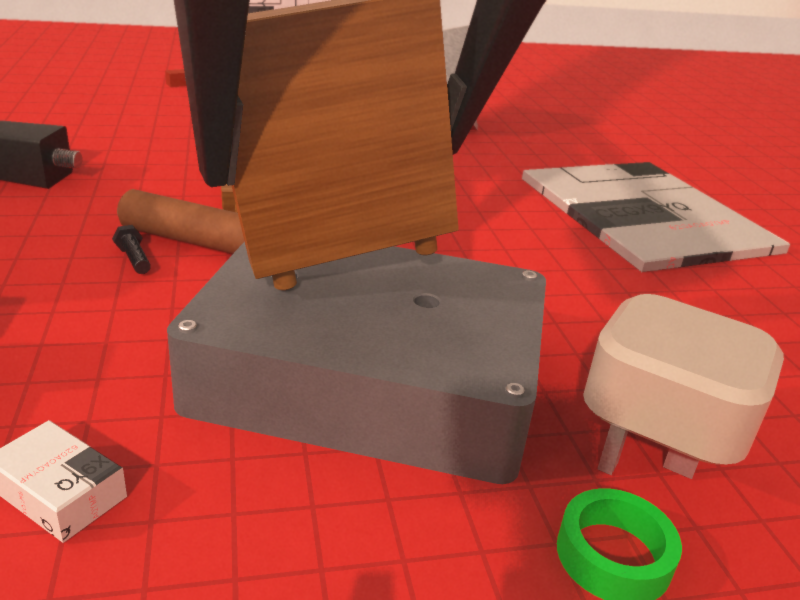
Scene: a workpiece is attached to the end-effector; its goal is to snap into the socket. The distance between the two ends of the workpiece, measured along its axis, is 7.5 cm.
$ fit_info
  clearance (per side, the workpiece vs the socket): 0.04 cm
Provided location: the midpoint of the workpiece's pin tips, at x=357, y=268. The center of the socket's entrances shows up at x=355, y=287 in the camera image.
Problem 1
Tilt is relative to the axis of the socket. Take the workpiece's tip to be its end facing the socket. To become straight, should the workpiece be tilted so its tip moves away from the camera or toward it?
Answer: It should be tilted so its tip moves away from the camera.

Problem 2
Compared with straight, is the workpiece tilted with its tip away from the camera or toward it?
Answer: It's tilted with its tip toward the camera.

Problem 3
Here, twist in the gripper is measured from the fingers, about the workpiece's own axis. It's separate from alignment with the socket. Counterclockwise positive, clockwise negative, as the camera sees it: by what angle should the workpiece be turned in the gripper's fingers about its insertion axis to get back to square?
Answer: 13°

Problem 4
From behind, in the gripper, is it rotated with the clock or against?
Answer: with

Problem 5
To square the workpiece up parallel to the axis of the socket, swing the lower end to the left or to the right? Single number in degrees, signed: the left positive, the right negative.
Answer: 11

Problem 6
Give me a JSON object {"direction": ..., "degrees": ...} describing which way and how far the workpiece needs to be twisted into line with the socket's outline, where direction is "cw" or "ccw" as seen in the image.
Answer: {"direction": "cw", "degrees": 30}

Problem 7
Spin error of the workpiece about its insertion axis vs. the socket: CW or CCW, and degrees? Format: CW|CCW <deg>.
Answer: CCW 30

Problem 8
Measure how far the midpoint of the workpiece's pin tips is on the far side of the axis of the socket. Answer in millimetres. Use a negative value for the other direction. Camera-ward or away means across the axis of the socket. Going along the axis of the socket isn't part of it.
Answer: 2.8
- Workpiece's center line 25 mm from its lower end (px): x=345, y=190
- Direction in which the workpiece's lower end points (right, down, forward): [0.11, 0.87, 0.48]
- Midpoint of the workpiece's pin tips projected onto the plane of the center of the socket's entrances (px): x=356, y=282
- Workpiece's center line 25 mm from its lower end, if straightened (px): x=362, y=191
